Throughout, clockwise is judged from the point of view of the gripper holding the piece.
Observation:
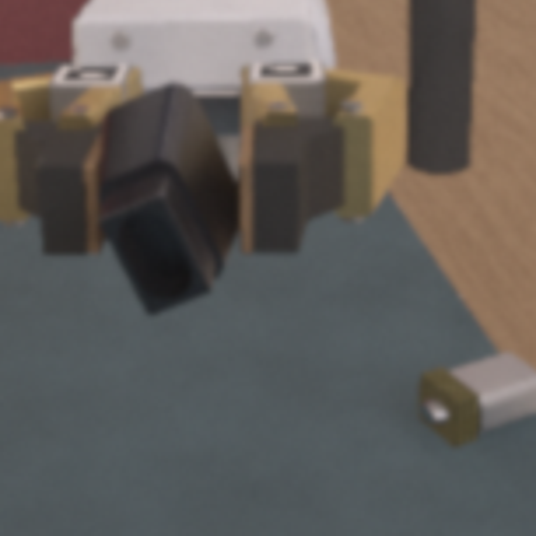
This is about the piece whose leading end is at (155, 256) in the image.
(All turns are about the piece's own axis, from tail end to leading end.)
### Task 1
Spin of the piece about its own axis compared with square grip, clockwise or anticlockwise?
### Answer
Clockwise

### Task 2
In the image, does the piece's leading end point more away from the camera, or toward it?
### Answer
Toward

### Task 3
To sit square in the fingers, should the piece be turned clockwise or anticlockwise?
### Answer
Anticlockwise
